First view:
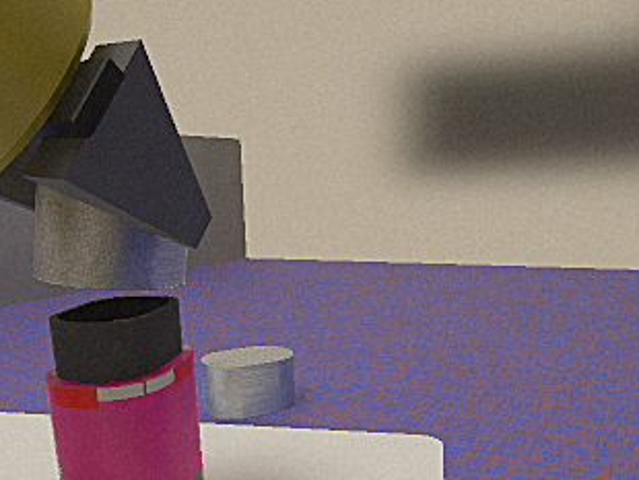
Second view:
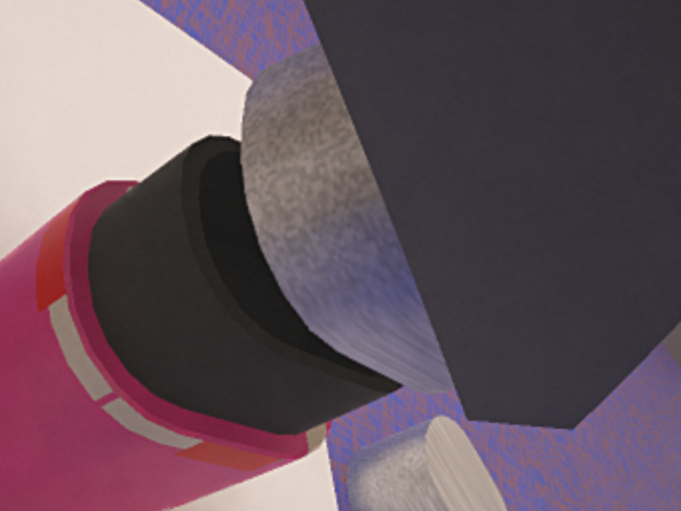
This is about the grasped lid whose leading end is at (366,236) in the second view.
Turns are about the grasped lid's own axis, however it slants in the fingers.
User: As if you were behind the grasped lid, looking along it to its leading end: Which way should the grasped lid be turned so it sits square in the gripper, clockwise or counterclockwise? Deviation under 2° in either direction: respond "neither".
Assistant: Clockwise
